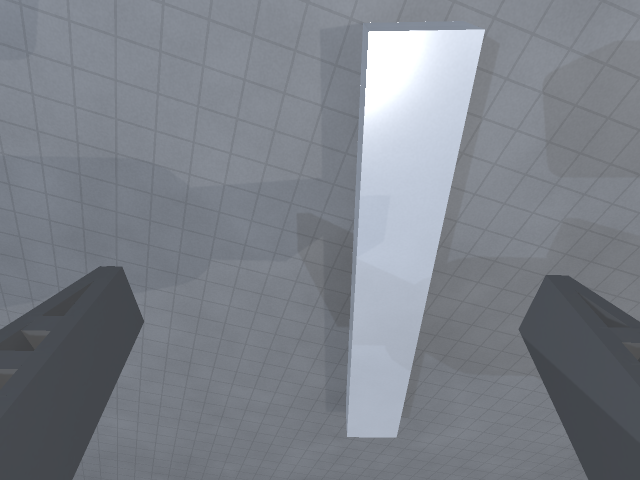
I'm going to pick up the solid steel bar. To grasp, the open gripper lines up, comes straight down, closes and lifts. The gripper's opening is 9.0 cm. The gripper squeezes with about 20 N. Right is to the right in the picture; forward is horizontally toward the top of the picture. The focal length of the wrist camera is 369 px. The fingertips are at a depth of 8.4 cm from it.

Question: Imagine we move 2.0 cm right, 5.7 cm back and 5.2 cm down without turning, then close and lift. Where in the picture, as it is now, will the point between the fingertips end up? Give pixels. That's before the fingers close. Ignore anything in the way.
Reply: (375, 306)

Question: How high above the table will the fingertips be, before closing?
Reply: 1.1 cm

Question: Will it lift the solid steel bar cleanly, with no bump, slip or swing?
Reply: Yes.
